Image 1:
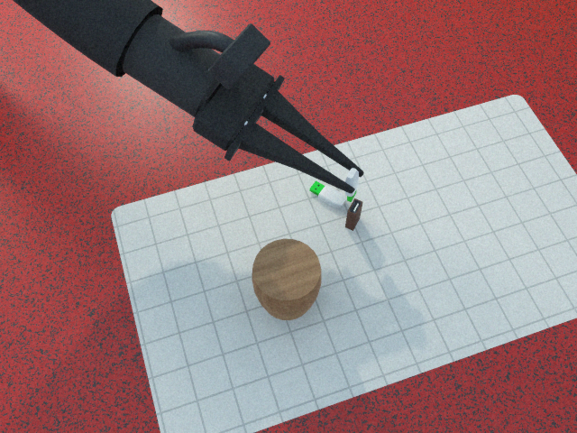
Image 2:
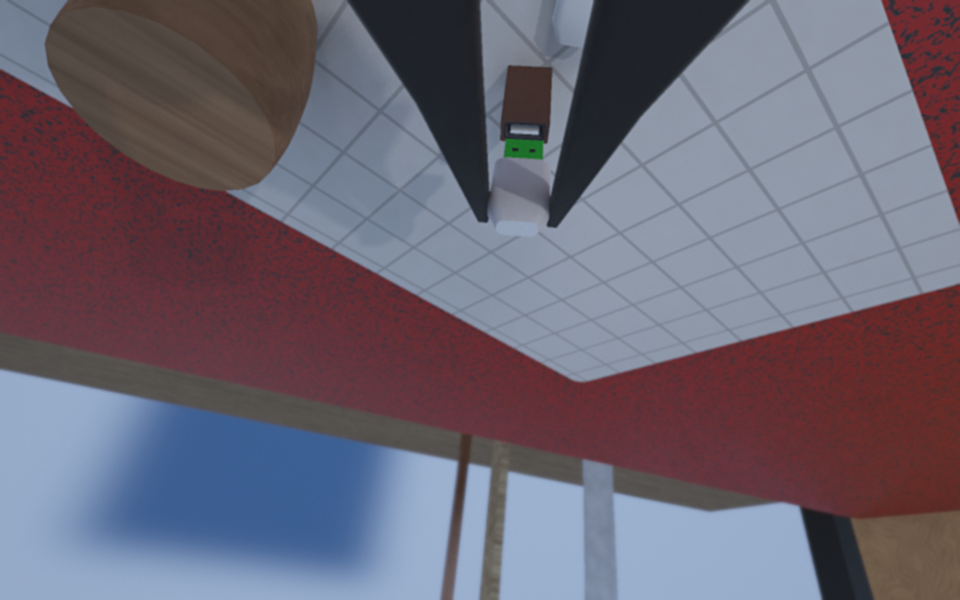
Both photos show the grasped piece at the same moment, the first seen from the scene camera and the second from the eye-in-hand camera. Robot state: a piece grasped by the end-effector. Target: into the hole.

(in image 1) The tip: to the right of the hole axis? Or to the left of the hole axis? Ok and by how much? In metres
left, 0.005 m

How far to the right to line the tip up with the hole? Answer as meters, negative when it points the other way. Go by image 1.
0.005

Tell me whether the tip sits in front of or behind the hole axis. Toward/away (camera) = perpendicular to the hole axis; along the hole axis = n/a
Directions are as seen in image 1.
behind

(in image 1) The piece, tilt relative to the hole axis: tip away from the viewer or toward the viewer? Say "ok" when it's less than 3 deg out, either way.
ok

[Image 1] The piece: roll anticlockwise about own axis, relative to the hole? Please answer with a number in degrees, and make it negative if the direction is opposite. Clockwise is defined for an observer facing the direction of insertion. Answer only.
0

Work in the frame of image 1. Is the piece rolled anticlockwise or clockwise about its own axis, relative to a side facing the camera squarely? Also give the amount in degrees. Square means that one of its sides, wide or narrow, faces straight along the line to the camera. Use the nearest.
clockwise, 24 deg

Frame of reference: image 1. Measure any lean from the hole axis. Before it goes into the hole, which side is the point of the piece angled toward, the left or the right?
It's angled toward the right.

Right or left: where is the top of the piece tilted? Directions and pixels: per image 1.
left

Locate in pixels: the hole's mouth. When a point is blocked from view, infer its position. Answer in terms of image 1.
(355, 206)

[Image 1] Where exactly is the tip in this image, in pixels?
(351, 196)

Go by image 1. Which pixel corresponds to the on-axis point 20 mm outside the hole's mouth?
(357, 195)

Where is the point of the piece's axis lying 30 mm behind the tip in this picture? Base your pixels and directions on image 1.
(351, 178)

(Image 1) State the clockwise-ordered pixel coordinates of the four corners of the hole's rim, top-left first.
(355, 200), (360, 202), (355, 212), (350, 210)

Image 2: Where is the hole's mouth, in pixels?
(524, 131)

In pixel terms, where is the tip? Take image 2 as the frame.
(524, 145)

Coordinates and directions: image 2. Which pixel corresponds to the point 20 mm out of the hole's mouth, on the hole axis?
(521, 171)

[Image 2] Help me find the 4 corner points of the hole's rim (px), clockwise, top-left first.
(506, 123), (544, 126), (542, 138), (505, 136)

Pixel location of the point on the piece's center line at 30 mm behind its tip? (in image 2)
(518, 208)

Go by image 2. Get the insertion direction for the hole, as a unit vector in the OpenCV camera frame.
[0.11, -0.84, 0.53]

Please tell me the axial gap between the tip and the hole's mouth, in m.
0.014 m

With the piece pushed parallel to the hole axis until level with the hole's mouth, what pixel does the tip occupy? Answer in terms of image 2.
(526, 118)

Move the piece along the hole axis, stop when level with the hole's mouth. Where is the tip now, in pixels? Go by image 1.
(350, 204)
